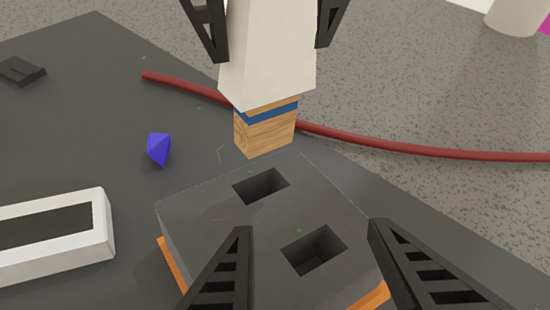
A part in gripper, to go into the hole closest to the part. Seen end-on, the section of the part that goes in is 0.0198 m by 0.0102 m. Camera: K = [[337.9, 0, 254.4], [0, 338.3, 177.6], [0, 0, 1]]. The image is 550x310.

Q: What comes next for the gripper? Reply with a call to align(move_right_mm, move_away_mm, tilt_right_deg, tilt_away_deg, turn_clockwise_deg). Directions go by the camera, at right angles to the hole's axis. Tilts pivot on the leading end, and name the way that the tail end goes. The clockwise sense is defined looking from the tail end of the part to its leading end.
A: align(0.1, 0.0, 0, 0, 0)
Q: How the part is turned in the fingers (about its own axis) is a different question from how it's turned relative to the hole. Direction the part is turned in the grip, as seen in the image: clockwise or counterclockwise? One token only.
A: counterclockwise
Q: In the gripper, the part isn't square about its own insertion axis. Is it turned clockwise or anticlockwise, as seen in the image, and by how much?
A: anticlockwise, 16°
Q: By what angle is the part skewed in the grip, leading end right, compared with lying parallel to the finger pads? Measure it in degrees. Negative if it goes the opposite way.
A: -2
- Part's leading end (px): (263, 143)
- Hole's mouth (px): (260, 185)
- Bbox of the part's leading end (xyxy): [235, 129, 290, 159]
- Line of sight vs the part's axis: 50°
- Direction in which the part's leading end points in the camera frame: [-0.03, 0.69, 0.72]
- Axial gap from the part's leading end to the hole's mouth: 23.8 mm
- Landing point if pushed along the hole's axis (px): (260, 185)
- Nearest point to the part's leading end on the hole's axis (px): (263, 143)
